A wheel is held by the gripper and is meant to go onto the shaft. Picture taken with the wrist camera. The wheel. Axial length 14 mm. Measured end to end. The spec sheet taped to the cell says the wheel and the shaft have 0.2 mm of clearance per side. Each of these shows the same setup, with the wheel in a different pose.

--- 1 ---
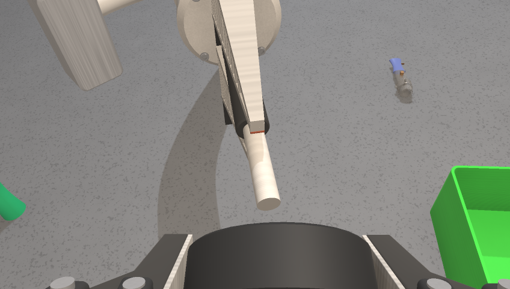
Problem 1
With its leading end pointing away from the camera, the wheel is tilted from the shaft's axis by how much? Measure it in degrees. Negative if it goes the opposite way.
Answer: -5.6

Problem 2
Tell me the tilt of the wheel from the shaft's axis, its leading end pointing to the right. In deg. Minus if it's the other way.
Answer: +10.1

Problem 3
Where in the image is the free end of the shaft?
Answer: x=268, y=204

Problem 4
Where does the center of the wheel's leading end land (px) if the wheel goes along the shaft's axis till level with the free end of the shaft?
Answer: x=268, y=206

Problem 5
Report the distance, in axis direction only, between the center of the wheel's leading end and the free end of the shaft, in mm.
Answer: 15.6 mm

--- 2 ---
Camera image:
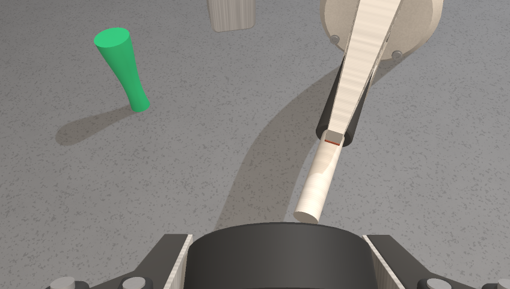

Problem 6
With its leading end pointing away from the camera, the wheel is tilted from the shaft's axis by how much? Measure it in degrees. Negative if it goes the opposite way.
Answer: -0.8

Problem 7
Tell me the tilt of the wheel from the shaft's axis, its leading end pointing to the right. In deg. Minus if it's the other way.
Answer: -21.8

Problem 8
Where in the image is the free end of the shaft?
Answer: x=305, y=218

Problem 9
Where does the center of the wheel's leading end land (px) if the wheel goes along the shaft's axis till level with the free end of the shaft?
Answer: x=291, y=218

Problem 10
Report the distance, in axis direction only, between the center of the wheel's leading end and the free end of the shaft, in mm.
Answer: 11.7 mm

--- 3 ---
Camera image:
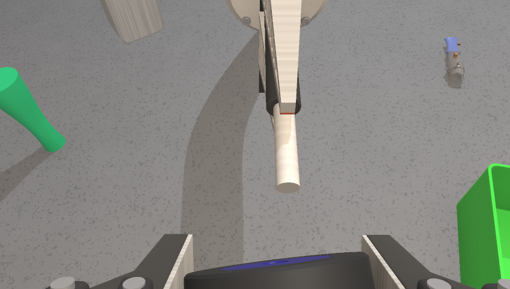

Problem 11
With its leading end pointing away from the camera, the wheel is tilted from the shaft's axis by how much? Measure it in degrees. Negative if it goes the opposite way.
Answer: -17.4

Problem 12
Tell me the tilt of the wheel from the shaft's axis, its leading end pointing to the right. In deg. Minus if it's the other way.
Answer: -5.7

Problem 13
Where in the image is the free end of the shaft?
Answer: x=287, y=188

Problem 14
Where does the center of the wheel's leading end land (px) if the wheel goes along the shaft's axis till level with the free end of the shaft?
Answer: x=273, y=190

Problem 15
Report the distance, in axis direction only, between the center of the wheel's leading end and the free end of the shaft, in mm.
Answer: 22.6 mm

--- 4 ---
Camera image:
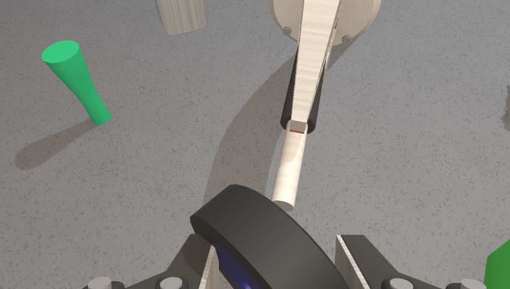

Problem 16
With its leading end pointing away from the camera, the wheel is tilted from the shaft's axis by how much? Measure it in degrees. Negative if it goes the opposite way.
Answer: +1.4

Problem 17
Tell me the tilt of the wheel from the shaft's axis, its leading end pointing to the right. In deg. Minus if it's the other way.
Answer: +33.6

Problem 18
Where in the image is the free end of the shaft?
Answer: x=281, y=206

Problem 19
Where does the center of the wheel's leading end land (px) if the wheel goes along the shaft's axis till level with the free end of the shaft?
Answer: x=293, y=208

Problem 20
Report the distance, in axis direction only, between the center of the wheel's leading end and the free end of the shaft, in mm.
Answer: 14.4 mm

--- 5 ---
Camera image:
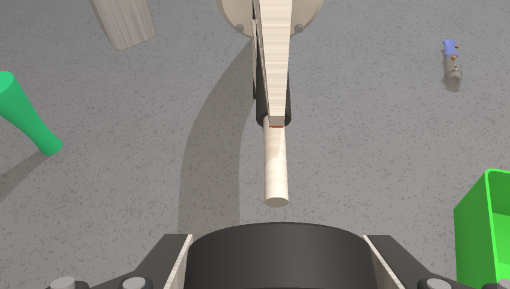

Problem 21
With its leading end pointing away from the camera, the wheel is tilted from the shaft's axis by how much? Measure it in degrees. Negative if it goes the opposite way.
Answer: 0.0

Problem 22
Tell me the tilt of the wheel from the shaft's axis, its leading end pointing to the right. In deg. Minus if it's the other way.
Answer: 0.0

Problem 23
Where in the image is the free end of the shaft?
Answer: x=276, y=202

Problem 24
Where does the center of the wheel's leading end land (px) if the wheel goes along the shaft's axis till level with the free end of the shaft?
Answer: x=276, y=202

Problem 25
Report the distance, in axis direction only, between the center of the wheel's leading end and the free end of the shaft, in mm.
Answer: 15.9 mm
